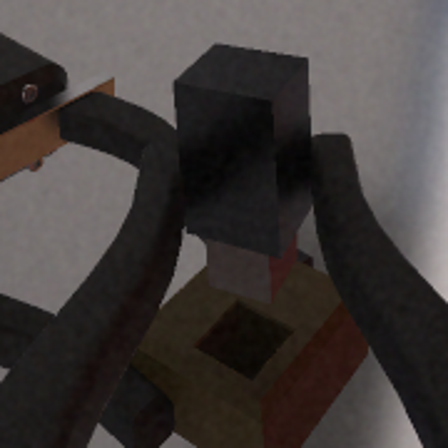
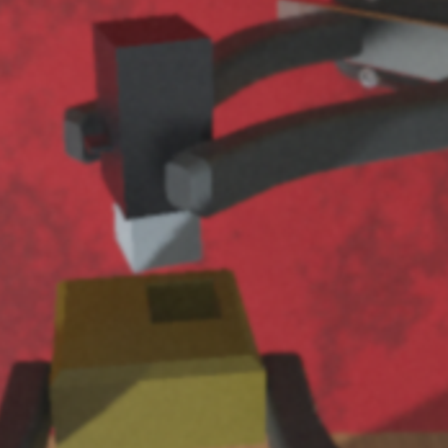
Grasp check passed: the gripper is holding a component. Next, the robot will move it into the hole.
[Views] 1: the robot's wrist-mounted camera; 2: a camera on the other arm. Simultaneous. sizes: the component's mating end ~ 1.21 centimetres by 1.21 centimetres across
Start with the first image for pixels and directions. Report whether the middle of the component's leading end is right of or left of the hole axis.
Right

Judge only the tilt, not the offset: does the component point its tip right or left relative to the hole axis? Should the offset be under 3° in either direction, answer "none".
none

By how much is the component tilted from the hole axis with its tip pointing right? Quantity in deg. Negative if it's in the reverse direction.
0.0

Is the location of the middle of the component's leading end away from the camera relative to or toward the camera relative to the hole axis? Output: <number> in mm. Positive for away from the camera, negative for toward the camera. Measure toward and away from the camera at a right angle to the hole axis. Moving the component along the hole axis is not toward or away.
+3.4

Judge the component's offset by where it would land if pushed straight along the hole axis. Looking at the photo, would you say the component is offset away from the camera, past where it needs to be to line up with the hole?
Yes

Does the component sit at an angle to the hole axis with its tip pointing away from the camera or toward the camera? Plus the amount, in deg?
0.0°

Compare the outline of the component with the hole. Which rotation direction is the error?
Counterclockwise

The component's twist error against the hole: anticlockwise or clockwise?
The twist error is anticlockwise.

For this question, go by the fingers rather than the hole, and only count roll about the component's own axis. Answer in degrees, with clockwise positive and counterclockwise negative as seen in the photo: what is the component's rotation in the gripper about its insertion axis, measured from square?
+25.6°
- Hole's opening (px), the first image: (244, 337)
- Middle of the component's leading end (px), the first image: (254, 273)
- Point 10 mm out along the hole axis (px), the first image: (241, 290)
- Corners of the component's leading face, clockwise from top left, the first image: (239, 245), (295, 260), (270, 304), (211, 286)
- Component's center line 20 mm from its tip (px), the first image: (248, 175)
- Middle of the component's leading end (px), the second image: (158, 250)
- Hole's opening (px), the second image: (183, 300)
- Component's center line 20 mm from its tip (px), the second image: (153, 145)
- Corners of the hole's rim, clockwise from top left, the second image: (146, 284), (213, 279), (223, 317), (151, 322)
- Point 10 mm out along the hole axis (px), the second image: (182, 250)
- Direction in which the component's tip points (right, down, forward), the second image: [0.04, 0.95, 0.30]
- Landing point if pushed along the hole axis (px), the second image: (160, 302)
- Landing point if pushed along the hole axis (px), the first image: (257, 321)
